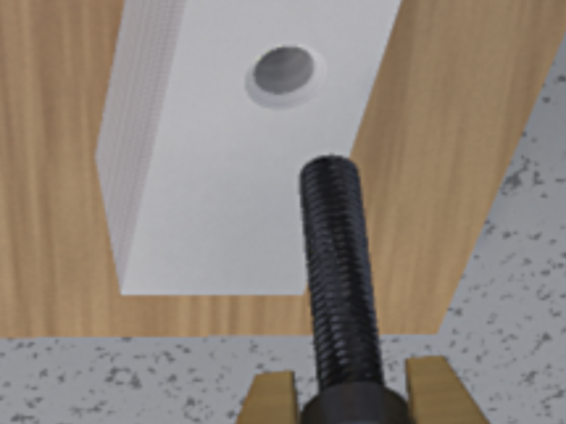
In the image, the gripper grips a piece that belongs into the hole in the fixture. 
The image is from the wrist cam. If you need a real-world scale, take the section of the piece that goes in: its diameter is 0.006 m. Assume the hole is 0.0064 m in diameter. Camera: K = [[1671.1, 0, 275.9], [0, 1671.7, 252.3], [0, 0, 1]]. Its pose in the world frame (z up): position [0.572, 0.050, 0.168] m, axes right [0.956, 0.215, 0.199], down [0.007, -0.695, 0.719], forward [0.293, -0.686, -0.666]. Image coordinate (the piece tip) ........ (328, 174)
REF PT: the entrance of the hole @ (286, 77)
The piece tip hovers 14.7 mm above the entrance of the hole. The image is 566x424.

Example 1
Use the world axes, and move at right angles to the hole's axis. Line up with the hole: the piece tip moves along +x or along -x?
-x
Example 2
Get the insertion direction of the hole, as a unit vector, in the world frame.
[0.00, 0.00, -1.00]
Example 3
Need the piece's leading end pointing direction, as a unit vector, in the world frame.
[0.14, 0.05, -0.99]
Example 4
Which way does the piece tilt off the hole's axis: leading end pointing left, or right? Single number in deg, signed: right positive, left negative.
8
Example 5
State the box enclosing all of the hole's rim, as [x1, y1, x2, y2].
[255, 53, 316, 101]
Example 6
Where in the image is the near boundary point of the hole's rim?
(279, 54)
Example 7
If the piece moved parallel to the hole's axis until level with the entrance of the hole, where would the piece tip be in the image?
(297, 75)
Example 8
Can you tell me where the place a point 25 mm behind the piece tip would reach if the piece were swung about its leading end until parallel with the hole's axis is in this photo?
(392, 375)
